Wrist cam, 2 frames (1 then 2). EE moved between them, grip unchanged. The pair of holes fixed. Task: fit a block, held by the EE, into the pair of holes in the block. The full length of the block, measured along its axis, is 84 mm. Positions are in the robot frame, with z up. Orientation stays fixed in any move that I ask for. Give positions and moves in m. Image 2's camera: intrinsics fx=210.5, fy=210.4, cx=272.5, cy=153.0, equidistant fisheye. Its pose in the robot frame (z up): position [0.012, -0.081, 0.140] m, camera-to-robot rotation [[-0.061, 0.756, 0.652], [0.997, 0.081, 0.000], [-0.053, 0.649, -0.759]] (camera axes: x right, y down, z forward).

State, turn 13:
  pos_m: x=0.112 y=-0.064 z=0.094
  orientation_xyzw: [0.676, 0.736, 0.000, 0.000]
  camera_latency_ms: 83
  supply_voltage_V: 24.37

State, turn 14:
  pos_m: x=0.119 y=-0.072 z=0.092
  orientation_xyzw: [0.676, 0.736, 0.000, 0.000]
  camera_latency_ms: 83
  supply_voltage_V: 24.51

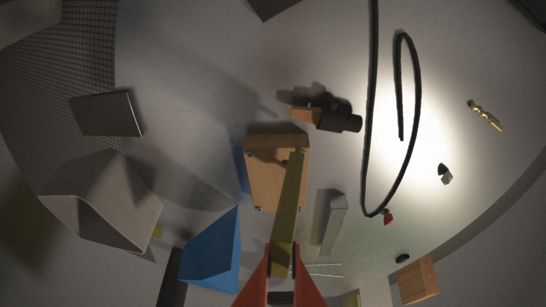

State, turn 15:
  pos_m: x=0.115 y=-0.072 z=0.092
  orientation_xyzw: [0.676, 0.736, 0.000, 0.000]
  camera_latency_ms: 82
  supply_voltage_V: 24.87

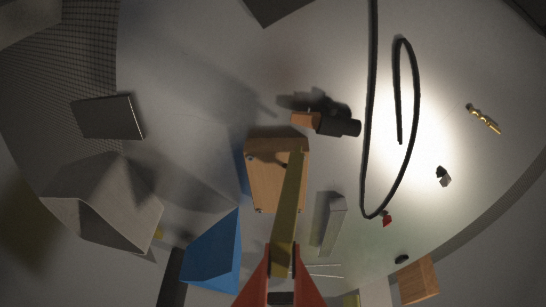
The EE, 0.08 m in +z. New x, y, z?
x=0.115 y=-0.072 z=0.172
